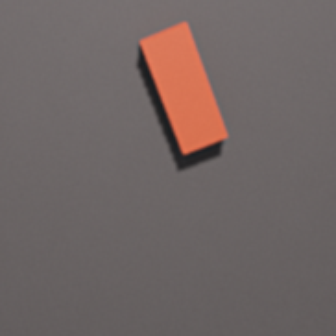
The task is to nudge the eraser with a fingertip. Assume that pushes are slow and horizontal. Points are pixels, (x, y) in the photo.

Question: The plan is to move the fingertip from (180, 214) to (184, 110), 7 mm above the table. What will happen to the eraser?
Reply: It slides along with almost no turn.
